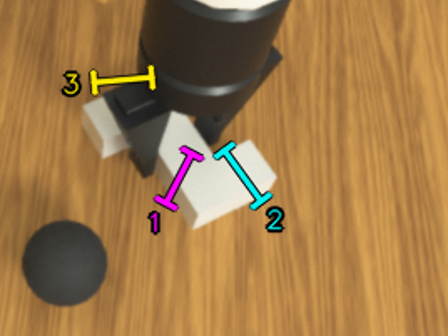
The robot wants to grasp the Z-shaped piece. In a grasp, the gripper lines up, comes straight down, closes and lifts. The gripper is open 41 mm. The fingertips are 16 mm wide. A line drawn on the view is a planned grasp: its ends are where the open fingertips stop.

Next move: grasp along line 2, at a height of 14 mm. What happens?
It's held firmly, and lifts cleanly.
